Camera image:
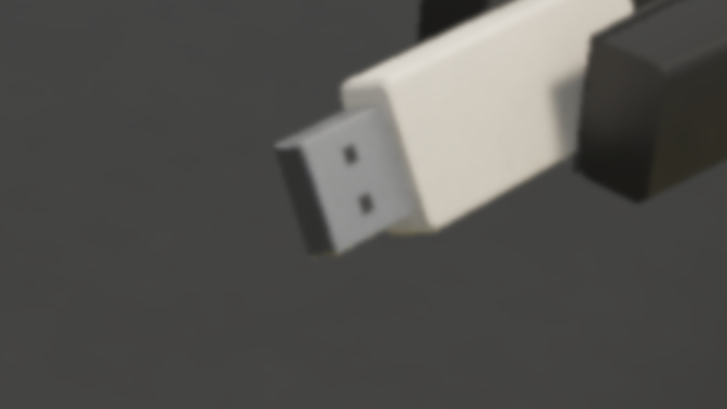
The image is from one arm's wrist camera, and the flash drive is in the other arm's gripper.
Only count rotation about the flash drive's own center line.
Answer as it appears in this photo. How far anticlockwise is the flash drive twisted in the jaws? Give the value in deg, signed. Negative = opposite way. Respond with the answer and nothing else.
28

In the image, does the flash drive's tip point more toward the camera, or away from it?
Toward

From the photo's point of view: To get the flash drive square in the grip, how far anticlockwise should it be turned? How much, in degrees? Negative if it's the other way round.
-28
